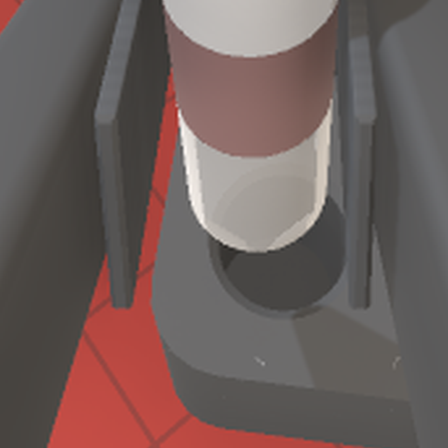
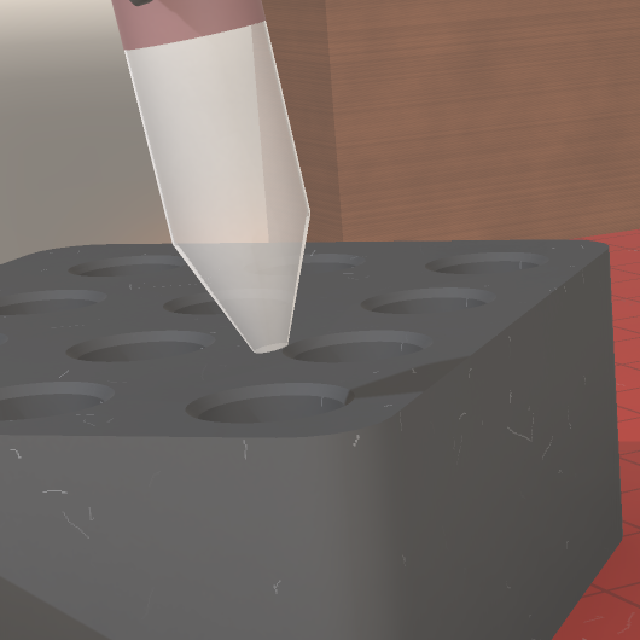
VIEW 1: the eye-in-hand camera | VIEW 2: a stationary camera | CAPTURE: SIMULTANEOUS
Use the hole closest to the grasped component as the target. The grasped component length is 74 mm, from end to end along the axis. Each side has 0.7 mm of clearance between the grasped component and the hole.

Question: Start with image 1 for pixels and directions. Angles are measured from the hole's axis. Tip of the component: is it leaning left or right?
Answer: Right.
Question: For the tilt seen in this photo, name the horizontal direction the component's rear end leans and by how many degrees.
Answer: Left, 2°
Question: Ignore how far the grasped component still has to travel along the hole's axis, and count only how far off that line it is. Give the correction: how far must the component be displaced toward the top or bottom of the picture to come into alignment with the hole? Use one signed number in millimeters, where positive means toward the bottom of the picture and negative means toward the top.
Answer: -2 mm
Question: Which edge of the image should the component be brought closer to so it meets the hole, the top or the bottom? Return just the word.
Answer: top
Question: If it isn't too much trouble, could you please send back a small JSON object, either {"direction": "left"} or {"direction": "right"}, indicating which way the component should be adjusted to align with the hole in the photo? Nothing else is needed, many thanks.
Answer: {"direction": "right"}
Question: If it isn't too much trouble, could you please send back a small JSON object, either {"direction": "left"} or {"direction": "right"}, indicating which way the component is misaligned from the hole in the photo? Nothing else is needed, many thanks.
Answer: {"direction": "left"}
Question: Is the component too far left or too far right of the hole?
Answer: left
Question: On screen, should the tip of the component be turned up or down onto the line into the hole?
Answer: up
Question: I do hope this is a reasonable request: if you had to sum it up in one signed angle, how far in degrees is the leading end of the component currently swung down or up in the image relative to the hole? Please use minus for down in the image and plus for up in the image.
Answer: -8°
